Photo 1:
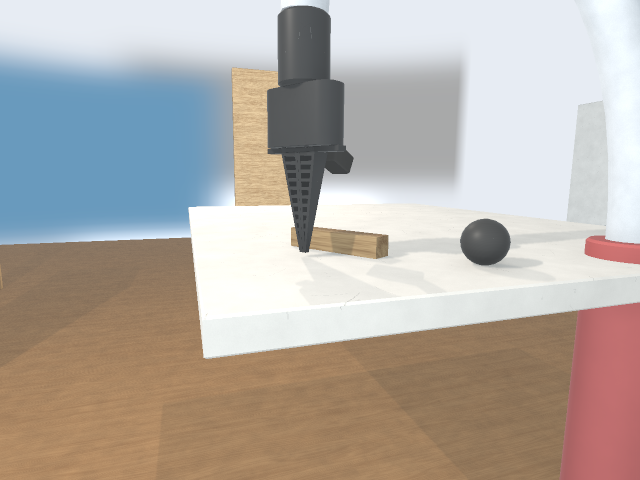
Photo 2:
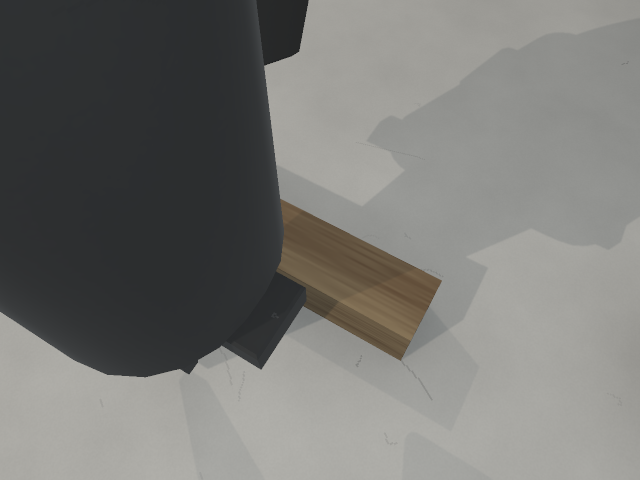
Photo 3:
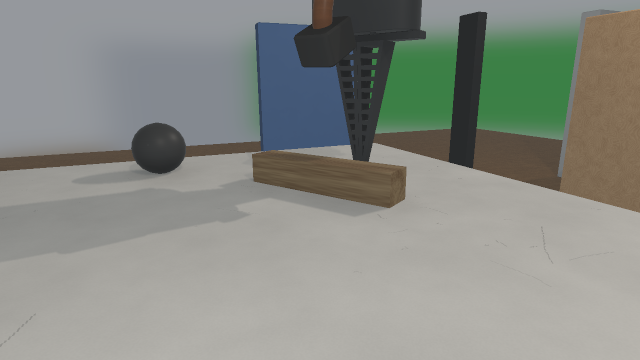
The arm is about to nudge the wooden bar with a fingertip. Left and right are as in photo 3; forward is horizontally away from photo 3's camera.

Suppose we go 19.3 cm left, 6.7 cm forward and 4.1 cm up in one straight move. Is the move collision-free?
Yes
